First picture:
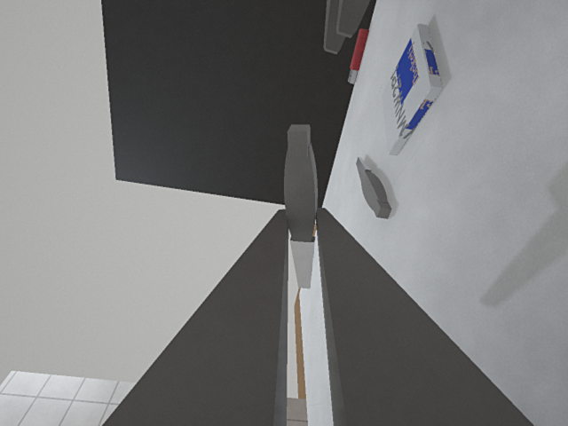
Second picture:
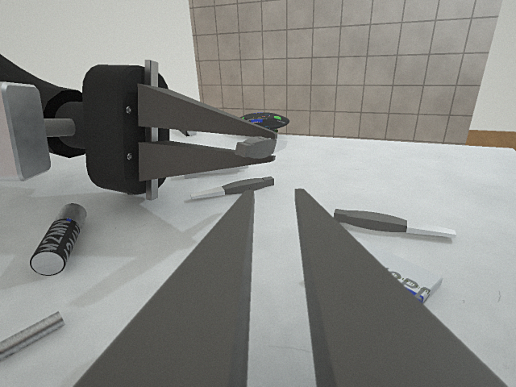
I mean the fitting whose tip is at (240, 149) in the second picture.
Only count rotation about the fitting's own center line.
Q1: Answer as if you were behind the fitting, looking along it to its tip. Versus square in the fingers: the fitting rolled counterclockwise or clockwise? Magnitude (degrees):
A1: counterclockwise, 10.3°
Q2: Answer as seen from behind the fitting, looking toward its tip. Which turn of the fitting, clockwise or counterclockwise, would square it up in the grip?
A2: clockwise
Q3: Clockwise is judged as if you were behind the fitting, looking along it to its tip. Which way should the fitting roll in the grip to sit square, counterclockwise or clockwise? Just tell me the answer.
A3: clockwise
